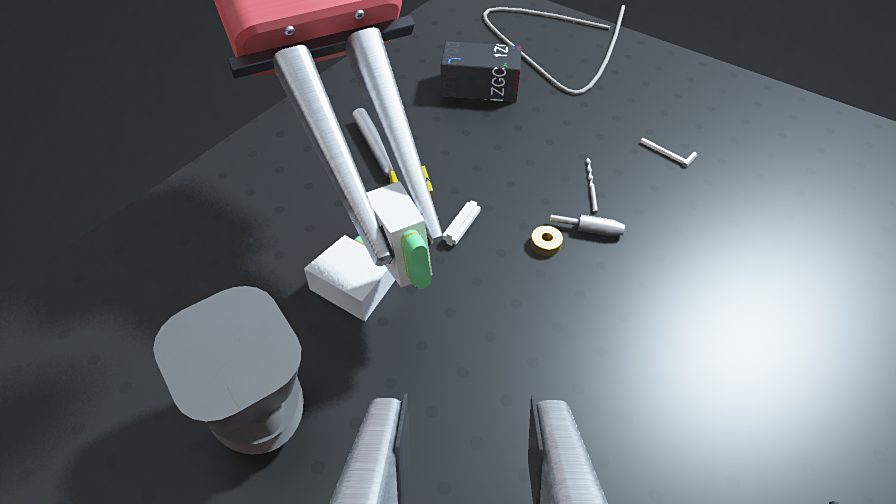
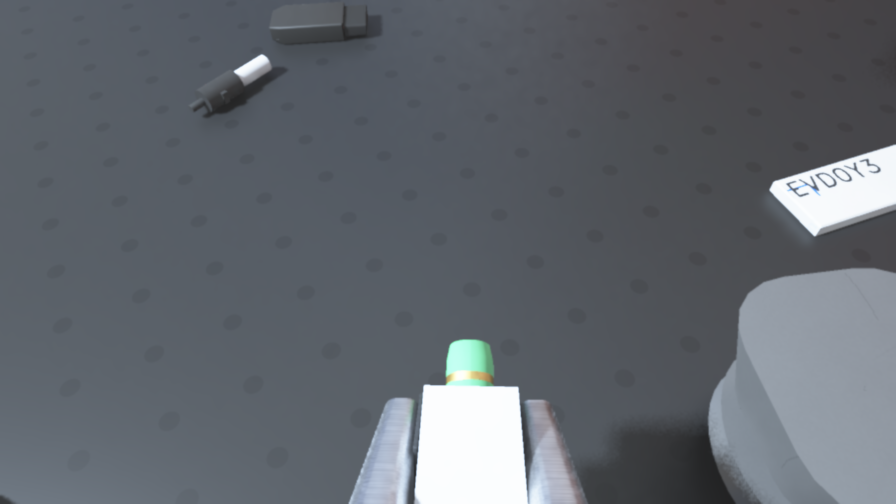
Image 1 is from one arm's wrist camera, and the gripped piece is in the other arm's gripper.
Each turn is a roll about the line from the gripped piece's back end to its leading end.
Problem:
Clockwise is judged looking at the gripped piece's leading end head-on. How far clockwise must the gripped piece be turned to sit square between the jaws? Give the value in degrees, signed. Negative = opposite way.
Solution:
1
